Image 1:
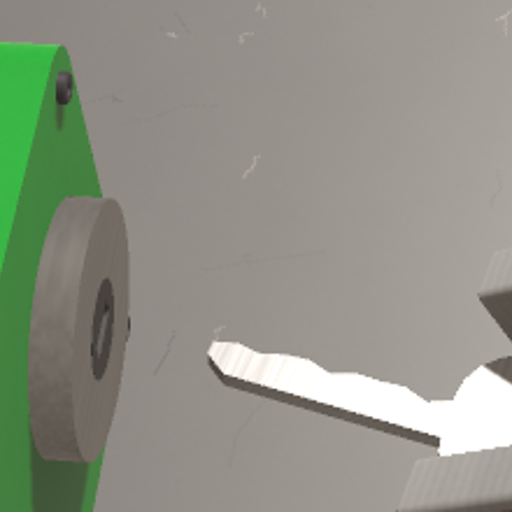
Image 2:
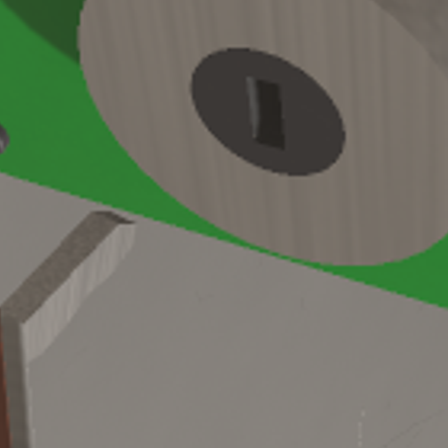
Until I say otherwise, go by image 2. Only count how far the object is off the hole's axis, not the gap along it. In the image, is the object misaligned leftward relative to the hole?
Yes
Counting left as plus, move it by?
-3.9 mm
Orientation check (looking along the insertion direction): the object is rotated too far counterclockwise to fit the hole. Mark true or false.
False
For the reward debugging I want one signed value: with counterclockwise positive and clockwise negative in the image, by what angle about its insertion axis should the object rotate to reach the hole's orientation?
10°
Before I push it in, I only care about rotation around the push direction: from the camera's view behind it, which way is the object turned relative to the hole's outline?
Clockwise
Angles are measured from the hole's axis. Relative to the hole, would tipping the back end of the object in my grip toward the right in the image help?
Yes
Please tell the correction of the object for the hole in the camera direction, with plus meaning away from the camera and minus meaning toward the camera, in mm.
-2.4 mm
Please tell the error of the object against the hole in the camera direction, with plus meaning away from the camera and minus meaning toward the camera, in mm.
+2.4 mm
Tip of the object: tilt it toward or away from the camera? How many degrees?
Toward, 12°
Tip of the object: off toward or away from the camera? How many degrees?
Away, 12°
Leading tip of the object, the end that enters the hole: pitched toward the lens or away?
Away
